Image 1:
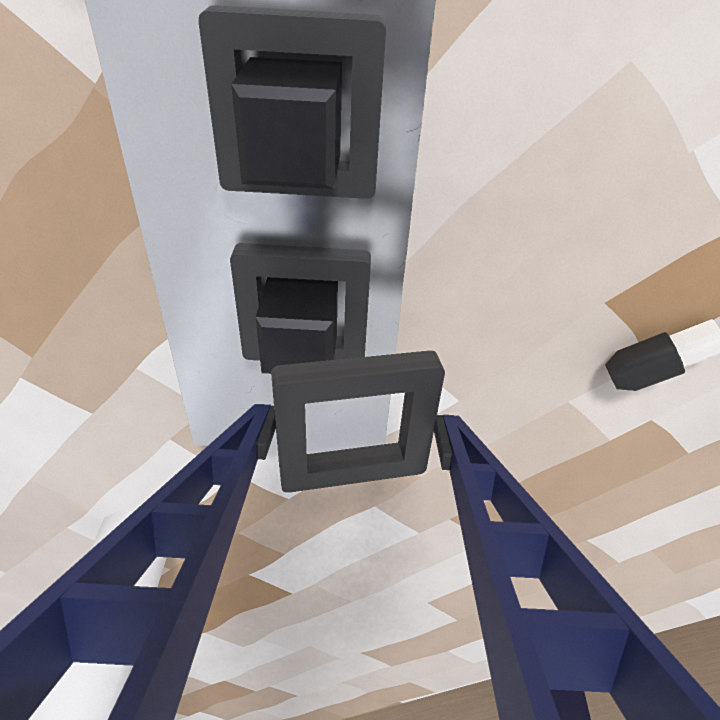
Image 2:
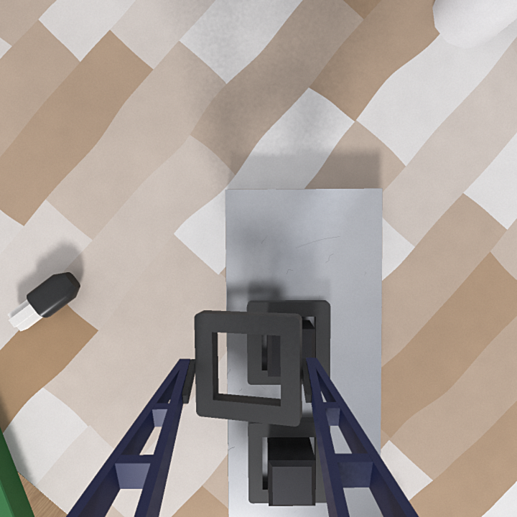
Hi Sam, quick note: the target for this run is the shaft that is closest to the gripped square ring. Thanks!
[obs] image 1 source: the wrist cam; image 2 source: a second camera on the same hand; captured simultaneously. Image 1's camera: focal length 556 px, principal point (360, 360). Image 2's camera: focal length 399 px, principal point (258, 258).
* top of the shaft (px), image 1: (294, 352)
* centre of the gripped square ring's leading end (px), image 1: (353, 415)
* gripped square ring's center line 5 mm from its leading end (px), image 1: (356, 428)
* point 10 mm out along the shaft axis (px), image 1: (290, 375)
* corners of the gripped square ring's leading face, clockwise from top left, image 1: (270, 365), (437, 348), (419, 455), (279, 473)
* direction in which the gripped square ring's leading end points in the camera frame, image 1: [-0.20, -0.65, 0.73]
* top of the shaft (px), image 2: (291, 354)
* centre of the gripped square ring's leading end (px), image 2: (250, 363)
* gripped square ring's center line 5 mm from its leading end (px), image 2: (247, 367)
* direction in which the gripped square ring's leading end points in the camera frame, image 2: [0.23, -0.06, 0.97]
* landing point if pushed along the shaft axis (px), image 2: (251, 348)
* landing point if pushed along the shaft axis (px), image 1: (356, 363)
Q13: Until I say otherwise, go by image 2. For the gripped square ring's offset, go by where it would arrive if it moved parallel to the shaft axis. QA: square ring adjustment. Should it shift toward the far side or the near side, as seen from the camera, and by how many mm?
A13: Far side, 4.7 mm
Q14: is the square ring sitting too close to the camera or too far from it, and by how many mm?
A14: too close to the camera, 4.7 mm
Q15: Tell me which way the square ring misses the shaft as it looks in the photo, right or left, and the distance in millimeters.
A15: Left, 18.5 millimeters
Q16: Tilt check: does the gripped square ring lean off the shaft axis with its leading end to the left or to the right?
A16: right
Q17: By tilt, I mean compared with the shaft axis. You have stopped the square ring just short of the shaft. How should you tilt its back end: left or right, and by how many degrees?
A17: Right, 13.4°
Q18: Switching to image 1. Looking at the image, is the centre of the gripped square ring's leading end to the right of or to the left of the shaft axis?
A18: right
